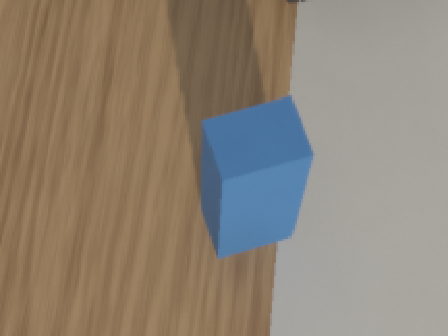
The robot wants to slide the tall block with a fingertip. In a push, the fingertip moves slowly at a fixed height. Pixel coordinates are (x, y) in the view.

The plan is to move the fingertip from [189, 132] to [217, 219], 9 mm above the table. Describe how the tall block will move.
It slides, and turns counterclockwise by about 30° (seen from above).
